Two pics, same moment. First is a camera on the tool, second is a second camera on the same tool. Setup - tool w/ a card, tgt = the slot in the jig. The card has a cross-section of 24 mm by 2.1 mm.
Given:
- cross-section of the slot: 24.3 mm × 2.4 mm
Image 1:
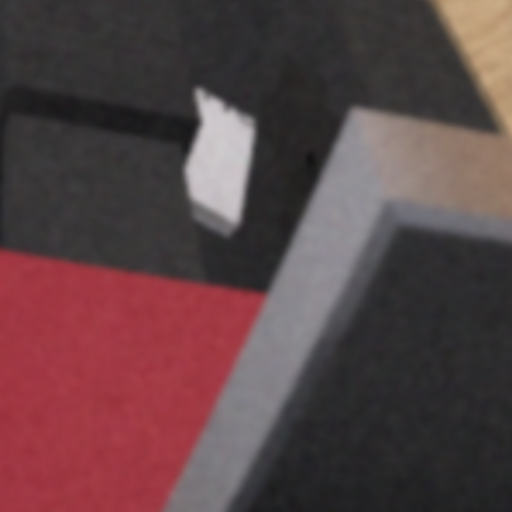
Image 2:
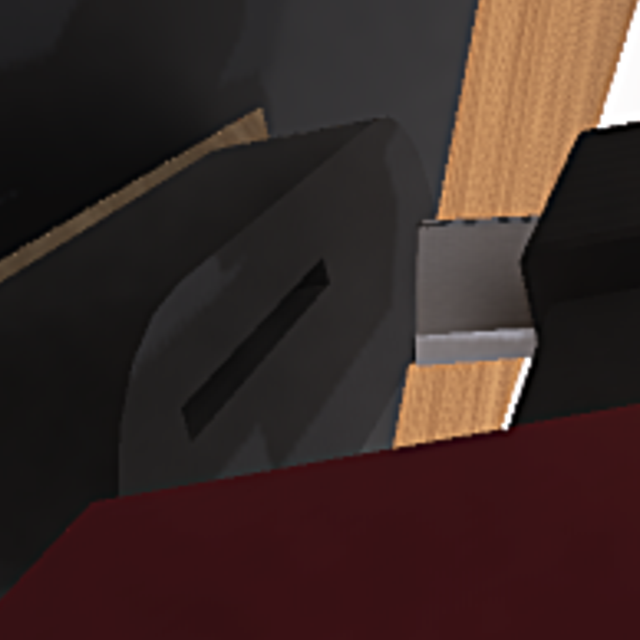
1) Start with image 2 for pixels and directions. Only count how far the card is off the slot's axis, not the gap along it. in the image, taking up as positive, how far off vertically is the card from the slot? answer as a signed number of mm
+1.8 mm

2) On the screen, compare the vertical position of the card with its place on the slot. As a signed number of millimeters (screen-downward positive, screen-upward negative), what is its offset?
-1.8 mm

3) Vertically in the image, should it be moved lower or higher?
Lower

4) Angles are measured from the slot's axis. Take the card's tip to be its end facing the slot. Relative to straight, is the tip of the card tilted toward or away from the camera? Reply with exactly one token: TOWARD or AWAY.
TOWARD

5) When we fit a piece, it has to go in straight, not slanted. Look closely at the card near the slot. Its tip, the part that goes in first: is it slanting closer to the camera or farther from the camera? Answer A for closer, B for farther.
A

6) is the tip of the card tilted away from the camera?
no

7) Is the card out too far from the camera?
Yes

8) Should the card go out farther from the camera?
No

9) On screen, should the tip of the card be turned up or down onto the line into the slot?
down
